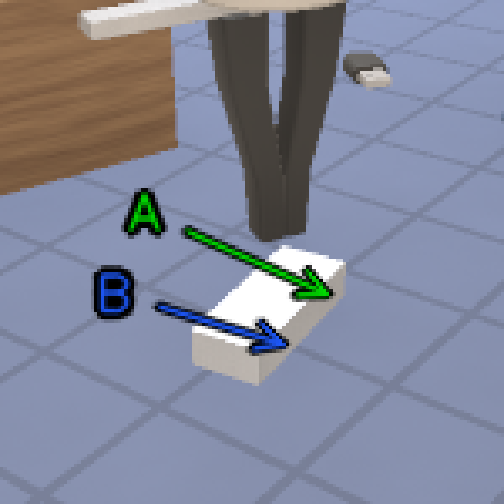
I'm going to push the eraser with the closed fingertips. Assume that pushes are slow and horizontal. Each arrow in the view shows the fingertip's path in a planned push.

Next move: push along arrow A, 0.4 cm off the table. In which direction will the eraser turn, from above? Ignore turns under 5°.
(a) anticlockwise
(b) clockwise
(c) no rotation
b

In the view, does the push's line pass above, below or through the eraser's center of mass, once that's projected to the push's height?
Above it

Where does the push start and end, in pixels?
From (187, 231) to (326, 294)
